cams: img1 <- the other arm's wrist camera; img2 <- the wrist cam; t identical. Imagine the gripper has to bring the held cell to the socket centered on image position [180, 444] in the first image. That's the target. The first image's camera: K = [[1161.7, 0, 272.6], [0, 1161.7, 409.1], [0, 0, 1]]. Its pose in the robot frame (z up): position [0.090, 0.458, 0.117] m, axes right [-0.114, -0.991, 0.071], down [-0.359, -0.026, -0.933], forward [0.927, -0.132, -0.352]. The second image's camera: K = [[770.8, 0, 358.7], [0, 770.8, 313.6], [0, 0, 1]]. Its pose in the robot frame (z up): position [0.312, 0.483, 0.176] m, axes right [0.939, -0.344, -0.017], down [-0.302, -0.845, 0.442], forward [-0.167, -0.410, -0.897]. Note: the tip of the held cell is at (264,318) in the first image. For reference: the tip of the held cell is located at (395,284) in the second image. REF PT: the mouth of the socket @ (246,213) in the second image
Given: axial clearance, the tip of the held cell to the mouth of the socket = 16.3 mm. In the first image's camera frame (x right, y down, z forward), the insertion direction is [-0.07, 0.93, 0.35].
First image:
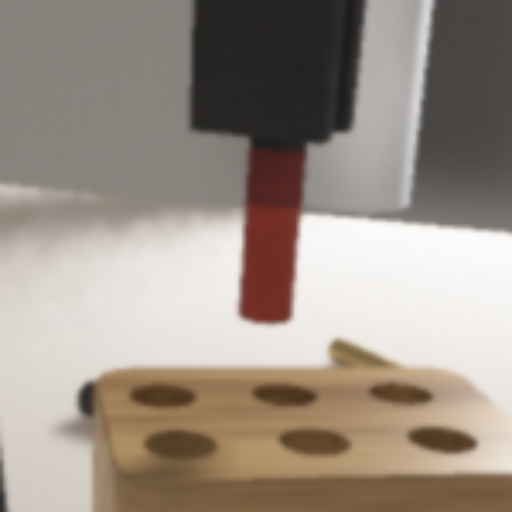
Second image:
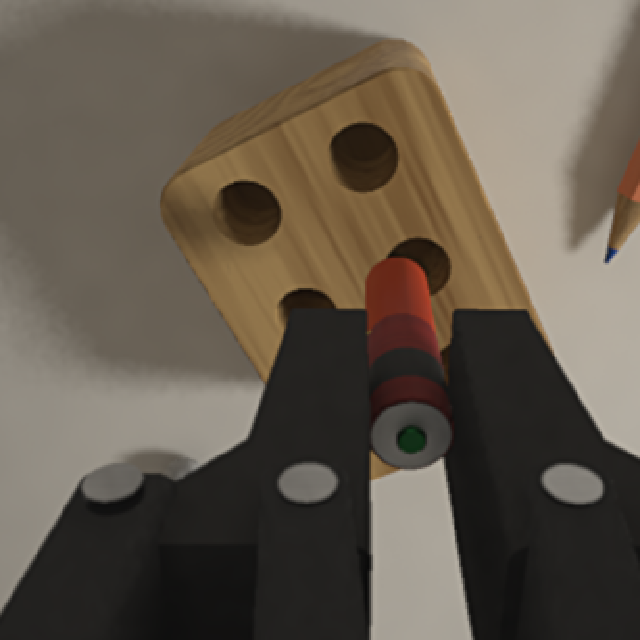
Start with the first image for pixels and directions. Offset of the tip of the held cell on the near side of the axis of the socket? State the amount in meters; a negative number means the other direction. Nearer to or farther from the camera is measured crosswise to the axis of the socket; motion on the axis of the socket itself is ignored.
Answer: -0.0246
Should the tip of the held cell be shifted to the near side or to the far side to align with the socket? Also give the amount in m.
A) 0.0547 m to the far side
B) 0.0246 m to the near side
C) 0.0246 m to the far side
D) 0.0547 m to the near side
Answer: B
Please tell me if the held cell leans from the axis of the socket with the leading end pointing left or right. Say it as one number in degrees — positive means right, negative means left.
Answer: 0
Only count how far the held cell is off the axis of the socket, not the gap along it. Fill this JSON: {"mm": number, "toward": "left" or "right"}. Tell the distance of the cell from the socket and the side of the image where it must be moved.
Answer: {"mm": 13.7, "toward": "left"}
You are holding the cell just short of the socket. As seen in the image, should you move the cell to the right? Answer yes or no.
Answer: No
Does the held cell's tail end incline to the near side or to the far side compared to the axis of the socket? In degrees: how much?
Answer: Far side, 1°
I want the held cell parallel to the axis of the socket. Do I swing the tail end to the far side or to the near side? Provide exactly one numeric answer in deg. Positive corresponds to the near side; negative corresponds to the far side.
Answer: 1
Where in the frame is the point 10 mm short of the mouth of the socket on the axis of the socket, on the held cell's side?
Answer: (183,389)
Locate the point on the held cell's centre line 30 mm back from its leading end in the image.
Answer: (277,156)
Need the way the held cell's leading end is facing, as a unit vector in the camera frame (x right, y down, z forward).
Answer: [-0.08, 0.94, 0.34]
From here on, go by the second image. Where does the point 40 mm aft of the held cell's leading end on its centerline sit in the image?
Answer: (409,417)
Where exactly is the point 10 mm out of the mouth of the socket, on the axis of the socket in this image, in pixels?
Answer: (238,232)
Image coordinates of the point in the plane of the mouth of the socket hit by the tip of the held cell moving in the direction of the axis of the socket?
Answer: (393,249)
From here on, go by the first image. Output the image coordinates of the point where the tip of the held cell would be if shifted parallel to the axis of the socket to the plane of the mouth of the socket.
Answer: (259,399)
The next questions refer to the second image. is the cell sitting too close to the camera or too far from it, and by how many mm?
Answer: too far from the camera, 1.8 mm
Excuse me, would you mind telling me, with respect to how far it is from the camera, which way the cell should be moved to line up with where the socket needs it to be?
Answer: Nearer the camera
